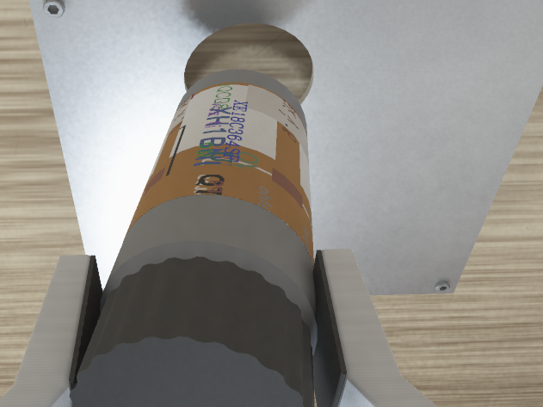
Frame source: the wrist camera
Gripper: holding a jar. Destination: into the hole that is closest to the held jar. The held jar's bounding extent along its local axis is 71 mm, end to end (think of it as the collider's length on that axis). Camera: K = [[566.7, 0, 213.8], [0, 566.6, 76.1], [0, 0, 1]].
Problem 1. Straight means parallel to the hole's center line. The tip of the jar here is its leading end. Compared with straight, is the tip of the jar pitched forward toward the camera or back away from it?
The tip is pitched back away from the camera.

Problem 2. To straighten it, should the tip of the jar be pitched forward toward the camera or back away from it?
The tip should be pitched forward toward the camera.

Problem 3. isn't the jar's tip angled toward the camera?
no

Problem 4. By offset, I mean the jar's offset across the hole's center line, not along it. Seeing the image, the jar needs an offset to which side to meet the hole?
The right

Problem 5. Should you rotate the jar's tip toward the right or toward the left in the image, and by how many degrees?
Toward the left, 7°

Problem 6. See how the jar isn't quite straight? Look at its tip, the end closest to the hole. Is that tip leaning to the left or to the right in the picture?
Right

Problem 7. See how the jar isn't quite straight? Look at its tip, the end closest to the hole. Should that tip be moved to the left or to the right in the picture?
Left
